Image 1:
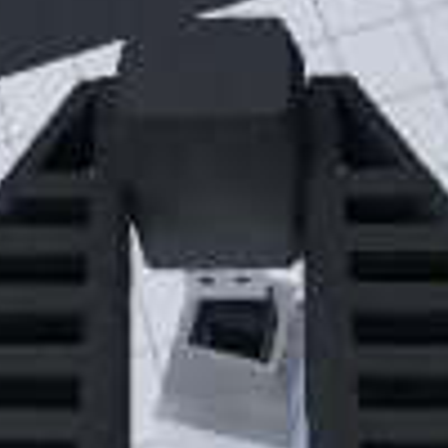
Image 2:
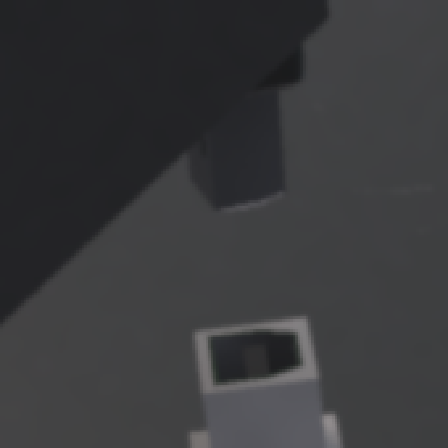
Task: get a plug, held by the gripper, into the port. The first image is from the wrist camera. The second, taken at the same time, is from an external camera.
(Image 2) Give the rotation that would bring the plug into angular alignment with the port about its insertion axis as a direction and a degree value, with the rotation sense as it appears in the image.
clockwise 14 deg
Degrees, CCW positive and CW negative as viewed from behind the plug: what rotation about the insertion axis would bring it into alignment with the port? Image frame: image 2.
-14°
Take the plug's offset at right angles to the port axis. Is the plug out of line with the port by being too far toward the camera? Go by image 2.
No
